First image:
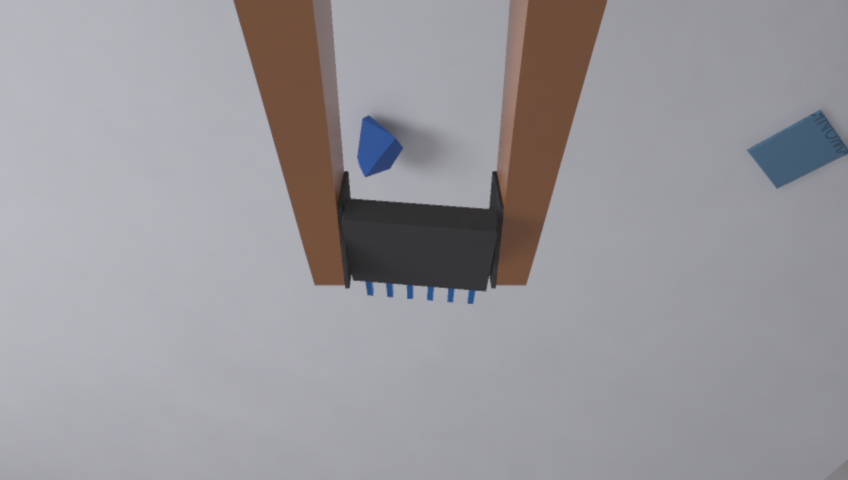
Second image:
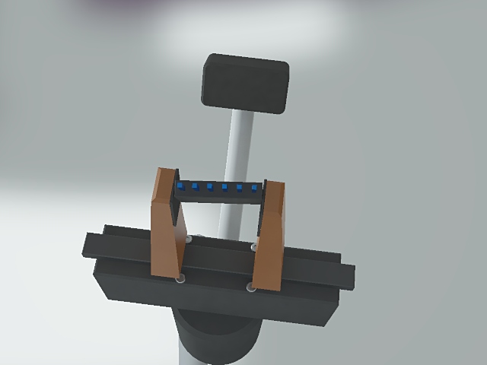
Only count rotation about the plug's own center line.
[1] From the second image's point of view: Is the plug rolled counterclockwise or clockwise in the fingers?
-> counterclockwise
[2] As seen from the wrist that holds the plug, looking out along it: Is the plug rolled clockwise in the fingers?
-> yes
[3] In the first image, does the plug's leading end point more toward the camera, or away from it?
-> away
